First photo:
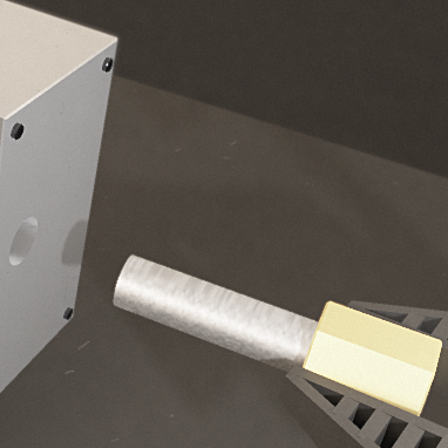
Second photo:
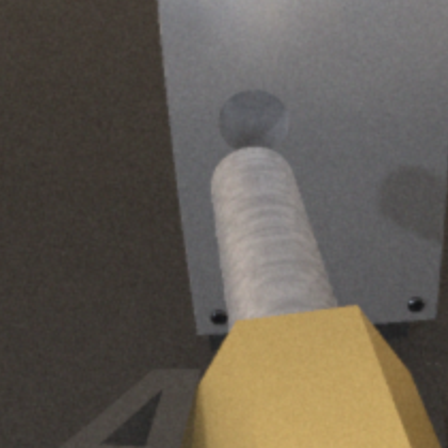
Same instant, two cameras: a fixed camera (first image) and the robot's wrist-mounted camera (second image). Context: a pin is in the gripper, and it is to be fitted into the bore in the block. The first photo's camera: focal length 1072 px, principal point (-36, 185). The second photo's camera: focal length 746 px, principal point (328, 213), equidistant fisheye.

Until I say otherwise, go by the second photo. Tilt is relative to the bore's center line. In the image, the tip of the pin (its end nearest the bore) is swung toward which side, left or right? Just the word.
left
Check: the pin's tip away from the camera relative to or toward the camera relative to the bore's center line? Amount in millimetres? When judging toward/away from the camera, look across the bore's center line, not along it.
toward, 2 mm
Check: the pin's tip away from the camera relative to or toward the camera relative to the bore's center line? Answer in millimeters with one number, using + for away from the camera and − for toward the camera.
-2
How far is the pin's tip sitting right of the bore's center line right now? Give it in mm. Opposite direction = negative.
0
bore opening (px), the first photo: (23, 241)
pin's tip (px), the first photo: (124, 280)
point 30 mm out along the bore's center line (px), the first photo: (127, 287)
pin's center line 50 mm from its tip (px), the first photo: (328, 356)
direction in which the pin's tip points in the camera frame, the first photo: [-0.88, -0.31, 0.36]
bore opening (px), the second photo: (253, 122)
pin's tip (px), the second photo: (252, 184)
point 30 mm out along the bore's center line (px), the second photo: (254, 198)
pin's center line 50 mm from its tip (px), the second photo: (306, 413)
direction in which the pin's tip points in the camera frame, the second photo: [-0.19, -0.50, 0.84]
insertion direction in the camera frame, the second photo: [-0.09, -0.51, 0.86]
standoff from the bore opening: 29 mm
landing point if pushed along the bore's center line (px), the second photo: (252, 113)
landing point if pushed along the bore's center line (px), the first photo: (23, 235)
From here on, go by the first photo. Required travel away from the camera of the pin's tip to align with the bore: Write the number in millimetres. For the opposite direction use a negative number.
1
